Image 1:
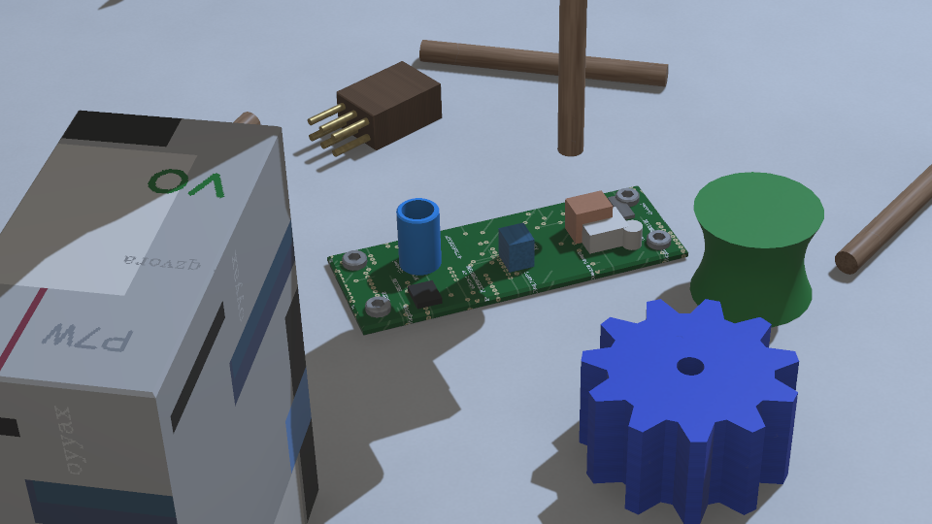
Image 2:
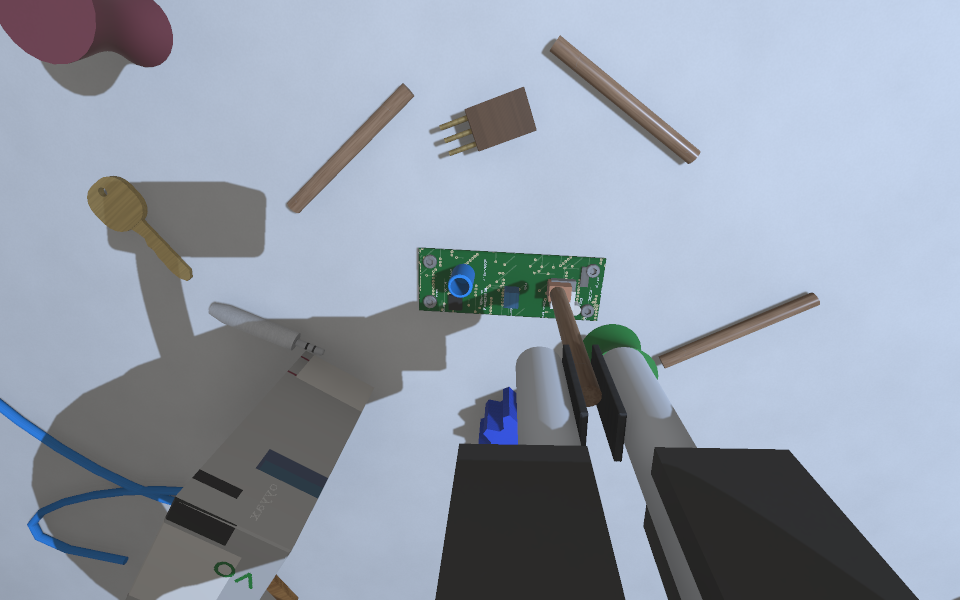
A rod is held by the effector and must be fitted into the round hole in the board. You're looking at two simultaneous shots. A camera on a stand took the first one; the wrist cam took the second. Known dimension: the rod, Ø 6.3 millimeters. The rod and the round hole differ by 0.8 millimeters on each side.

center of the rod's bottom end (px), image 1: (570, 149)
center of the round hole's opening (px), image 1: (417, 209)
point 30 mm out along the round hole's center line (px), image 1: (412, 103)
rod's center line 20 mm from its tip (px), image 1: (571, 78)
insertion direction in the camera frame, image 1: [0.02, 0.79, 0.61]
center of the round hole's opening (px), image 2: (459, 286)
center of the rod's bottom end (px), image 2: (557, 294)
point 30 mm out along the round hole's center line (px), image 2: (451, 315)
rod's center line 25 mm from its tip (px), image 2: (565, 320)
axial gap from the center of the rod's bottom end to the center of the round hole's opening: 6.4 mm
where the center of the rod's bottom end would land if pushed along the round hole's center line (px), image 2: (555, 288)
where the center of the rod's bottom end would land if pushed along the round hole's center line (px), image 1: (570, 171)

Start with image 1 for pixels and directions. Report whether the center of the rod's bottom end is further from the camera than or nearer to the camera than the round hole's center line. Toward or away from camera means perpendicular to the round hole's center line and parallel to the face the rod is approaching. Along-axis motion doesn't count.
further

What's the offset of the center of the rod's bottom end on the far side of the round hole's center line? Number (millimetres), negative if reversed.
15.0
